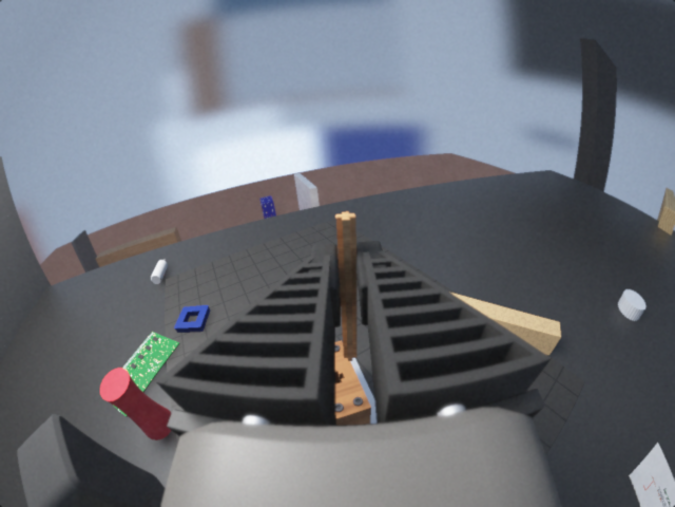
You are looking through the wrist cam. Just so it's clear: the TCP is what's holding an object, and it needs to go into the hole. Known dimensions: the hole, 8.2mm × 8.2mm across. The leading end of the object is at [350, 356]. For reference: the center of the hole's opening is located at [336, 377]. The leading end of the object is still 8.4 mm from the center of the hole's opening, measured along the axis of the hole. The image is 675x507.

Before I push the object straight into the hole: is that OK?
No. Tilt the object's top 2° to the left, pivoting on its lower end. Roll it 17° anticlockwise, as seen from its top. Move the object 8.9 mm to the left and 7.8 mm toward the viewer. Then guide it straight in.
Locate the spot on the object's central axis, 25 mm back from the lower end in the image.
[349, 326]
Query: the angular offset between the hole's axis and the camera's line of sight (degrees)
32
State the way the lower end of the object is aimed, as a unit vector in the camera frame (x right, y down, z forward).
[0.05, 0.87, 0.50]
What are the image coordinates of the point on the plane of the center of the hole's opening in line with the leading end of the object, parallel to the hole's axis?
[350, 364]
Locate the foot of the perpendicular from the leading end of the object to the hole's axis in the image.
[335, 369]
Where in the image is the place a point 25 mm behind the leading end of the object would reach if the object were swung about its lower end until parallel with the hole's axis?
[347, 327]
